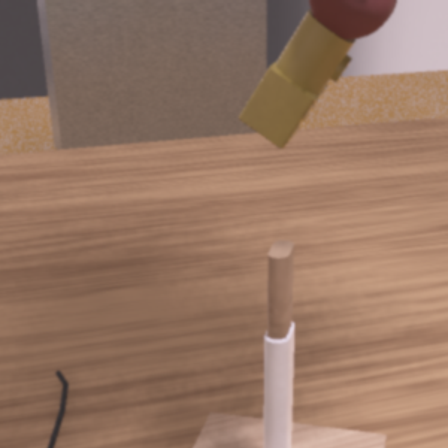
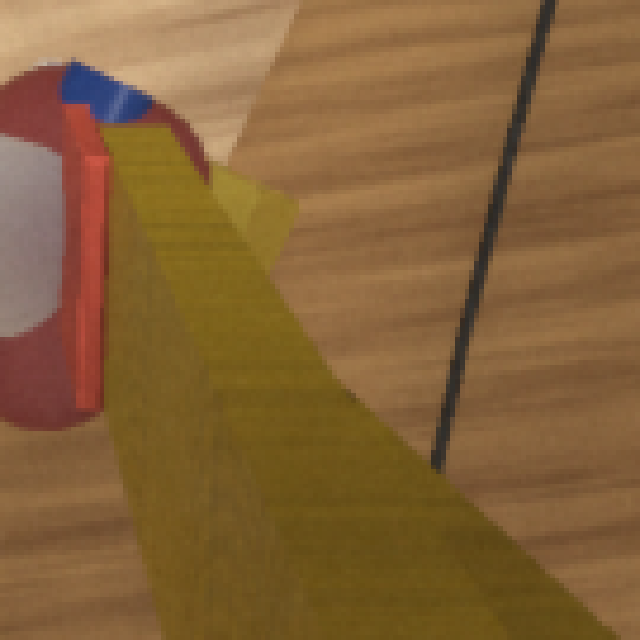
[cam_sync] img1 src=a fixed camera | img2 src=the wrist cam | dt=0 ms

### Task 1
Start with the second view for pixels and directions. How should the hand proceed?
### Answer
Tilt the held piece's rear end 29 deg right and 12 deg toward the bottom of the picture, pivoting on its leading end. Move the held piece 2.5 mm left and 7.0 mm toward the top of the picture. Then slide it straight on.

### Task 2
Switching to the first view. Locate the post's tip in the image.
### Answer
(281, 248)

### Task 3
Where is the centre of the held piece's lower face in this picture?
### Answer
(268, 125)

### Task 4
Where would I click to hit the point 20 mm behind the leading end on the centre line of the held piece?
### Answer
(309, 61)

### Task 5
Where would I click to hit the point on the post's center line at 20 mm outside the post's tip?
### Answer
(282, 181)

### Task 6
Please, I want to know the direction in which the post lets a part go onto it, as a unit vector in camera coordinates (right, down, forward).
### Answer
[0.00, 0.87, 0.49]

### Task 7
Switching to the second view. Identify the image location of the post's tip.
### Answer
(121, 164)

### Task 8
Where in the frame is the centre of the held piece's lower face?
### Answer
(196, 270)

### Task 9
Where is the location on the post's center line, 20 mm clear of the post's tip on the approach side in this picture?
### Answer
(150, 186)

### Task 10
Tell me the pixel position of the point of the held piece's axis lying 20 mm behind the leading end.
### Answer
(131, 260)

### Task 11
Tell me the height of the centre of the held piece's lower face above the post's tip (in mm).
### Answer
33.7 mm

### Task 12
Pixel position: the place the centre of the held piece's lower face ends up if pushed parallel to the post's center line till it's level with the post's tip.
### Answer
(140, 221)

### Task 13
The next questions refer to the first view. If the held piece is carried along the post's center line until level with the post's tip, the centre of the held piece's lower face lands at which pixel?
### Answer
(267, 240)

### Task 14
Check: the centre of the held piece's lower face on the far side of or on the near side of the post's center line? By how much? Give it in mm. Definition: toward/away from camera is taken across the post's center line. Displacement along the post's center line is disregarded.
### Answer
far side, 6.3 mm

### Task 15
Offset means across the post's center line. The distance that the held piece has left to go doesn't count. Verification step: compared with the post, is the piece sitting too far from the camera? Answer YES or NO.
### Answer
YES
